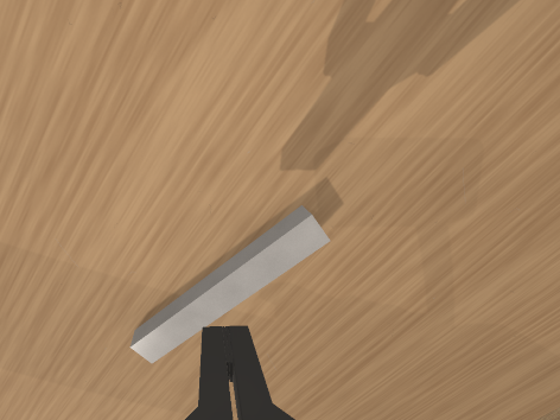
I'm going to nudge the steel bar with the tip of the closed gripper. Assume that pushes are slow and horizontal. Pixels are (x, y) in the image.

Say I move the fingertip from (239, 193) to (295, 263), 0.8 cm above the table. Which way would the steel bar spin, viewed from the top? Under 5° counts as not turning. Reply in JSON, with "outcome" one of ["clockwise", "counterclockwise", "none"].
{"outcome": "clockwise"}
